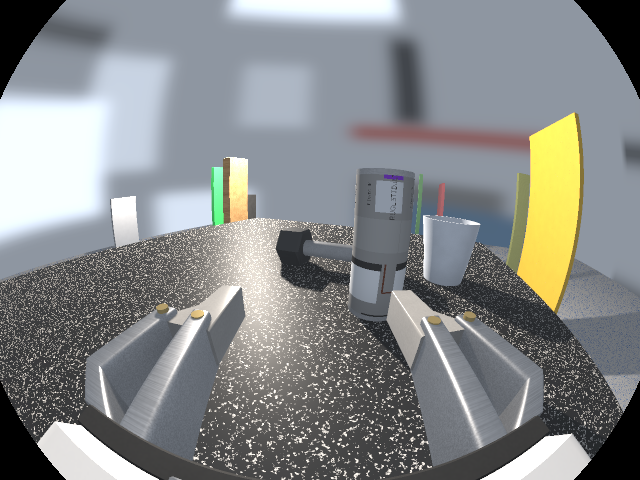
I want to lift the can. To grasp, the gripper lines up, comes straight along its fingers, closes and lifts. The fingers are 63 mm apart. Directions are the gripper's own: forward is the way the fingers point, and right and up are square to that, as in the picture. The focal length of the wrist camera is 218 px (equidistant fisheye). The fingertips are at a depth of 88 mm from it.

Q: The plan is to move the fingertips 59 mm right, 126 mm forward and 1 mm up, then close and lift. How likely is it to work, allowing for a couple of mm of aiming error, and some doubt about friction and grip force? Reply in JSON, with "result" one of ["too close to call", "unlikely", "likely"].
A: {"result": "likely"}

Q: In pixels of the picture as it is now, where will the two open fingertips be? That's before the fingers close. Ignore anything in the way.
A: [346, 239] and [406, 241]
